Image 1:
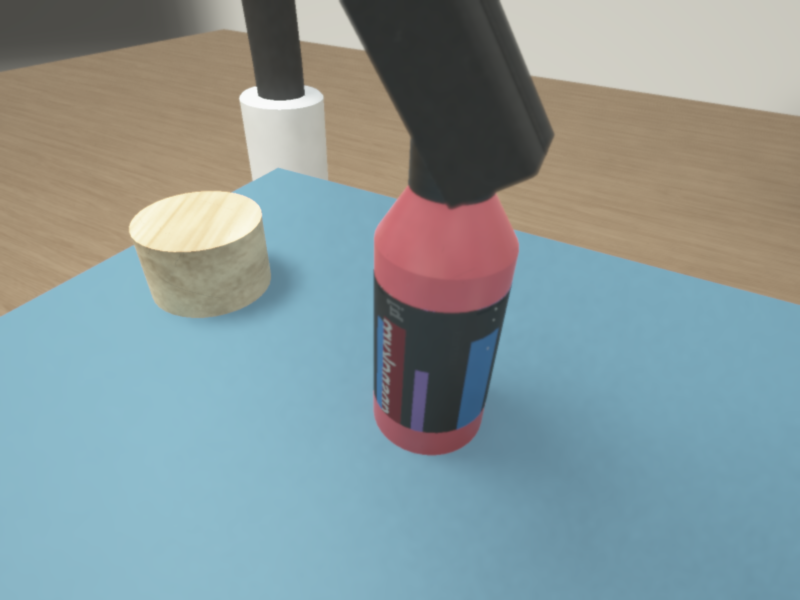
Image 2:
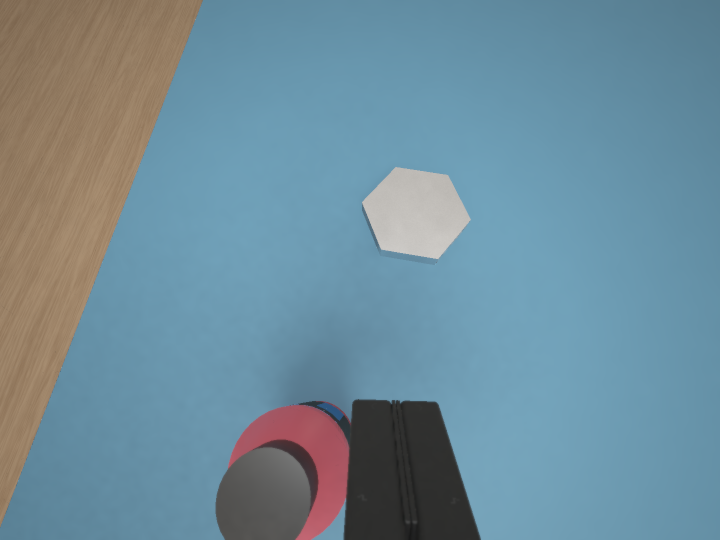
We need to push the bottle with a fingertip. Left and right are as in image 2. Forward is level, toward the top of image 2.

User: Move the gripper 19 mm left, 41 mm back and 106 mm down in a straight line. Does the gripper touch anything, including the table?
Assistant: Yes
